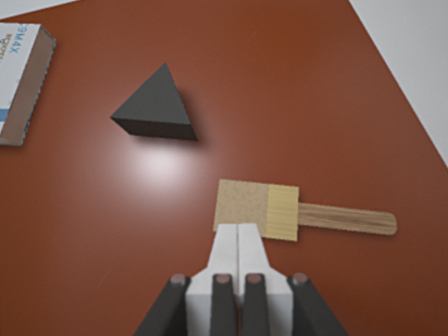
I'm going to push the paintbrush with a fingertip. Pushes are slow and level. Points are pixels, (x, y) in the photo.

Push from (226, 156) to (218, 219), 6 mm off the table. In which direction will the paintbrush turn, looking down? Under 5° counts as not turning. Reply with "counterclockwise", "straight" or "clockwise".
counterclockwise

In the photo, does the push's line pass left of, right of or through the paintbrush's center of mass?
Left of it

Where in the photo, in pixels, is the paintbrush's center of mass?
(288, 212)

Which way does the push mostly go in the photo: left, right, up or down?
down
